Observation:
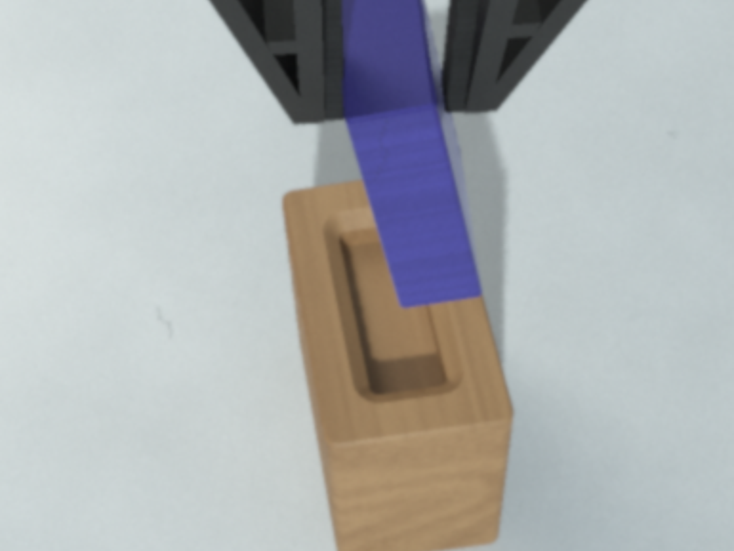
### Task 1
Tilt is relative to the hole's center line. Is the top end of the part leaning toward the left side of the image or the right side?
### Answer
Left side

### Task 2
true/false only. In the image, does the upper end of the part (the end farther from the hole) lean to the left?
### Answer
true

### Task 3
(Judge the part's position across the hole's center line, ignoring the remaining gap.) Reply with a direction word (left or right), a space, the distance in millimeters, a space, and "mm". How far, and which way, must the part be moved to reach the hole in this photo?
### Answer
left 4.8 mm

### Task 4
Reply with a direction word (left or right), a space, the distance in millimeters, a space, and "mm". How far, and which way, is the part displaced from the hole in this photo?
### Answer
right 4.8 mm

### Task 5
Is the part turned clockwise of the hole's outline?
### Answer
Yes.

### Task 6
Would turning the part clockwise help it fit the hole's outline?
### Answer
No.

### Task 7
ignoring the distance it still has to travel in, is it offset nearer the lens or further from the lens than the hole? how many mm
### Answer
nearer the lens, 4.7 mm

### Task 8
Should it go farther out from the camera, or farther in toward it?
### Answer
Farther out from the camera, 4.7 mm.

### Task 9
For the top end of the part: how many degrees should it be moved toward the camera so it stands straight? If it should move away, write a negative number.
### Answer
+11°
